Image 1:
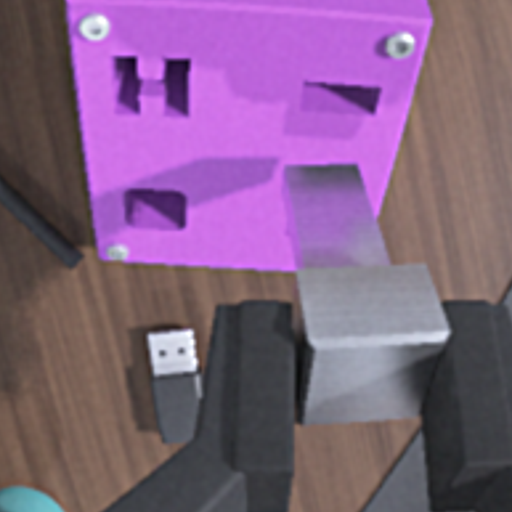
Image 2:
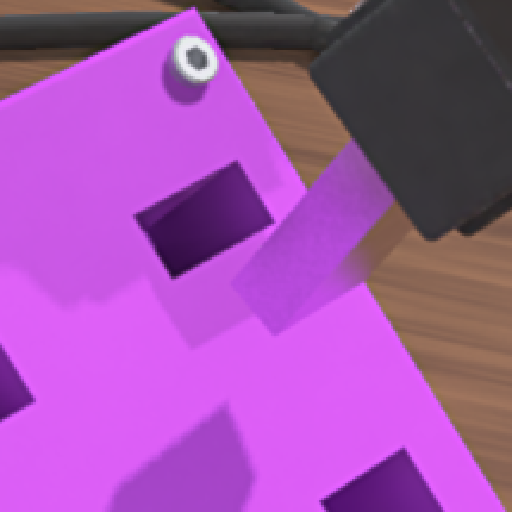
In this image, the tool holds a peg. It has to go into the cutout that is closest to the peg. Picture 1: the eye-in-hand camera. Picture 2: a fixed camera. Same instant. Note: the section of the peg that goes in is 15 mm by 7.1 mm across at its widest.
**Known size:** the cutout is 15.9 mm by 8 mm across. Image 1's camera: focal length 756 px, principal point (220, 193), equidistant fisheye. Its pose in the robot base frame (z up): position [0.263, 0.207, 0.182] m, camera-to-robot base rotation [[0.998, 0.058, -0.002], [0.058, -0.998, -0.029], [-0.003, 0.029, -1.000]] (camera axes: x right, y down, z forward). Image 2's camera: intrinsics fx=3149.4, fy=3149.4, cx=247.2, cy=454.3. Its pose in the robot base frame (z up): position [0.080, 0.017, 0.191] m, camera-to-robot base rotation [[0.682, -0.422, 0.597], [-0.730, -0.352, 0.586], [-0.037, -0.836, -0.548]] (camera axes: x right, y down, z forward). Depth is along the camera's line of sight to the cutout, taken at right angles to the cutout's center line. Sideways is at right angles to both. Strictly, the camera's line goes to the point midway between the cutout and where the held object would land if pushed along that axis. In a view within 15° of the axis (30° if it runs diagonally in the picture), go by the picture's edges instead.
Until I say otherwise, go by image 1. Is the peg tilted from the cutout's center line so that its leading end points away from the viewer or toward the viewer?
away

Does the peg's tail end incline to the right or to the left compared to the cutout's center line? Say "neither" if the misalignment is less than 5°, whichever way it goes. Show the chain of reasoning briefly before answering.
Leading end at (319, 178)
50 mm back along its center line: (368, 374)
If it were straight, that would be at (329, 405)
The difference has a component of 39.4 px to the right
At about 6.34 px/mm, that's 39.4 / 6.34 = 6.2 mm
Its tail end leans asin(6.2 / 50) = 7° that way, so its leading end points to the left
Answer: right

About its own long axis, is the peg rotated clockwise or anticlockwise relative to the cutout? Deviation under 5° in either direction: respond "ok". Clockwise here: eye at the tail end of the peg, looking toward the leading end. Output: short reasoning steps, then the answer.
Across its leading end, its midline runs from (282, 178) to (355, 177)
Matched to the cutout, that would run from (282, 178) to (355, 178)
So it's rolled about 1° anticlockwise
Answer: ok

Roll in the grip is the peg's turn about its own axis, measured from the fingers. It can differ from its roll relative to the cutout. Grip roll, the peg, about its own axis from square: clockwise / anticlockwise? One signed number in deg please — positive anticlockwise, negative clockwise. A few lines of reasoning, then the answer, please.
Across its leading end, its midline runs from (282, 178) to (355, 177)
Square in the fingers, that would run from (282, 180) to (355, 176)
So it's rolled about 2° clockwise
Answer: -2

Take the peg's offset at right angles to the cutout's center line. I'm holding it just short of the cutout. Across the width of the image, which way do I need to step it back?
To the right.

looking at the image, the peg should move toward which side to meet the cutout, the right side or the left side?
the right side

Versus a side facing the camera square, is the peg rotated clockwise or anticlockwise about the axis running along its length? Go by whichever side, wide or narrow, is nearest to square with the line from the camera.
clockwise

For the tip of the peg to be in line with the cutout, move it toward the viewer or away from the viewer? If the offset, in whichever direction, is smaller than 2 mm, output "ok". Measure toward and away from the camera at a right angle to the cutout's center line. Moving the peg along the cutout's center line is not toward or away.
toward

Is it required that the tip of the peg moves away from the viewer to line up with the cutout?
no
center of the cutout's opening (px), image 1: (340, 99)
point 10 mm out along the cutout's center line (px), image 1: (343, 133)
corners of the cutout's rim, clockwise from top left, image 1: (303, 81), (382, 87), (375, 116), (299, 110)
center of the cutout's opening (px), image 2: (205, 219)
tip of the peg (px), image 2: (297, 282)
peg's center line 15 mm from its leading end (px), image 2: (370, 200)
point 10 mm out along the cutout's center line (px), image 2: (253, 182)
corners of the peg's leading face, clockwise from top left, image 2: (229, 283), (320, 230), (364, 282), (274, 337)
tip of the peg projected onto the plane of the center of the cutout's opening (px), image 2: (239, 322)
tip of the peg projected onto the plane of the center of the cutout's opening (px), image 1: (316, 137)
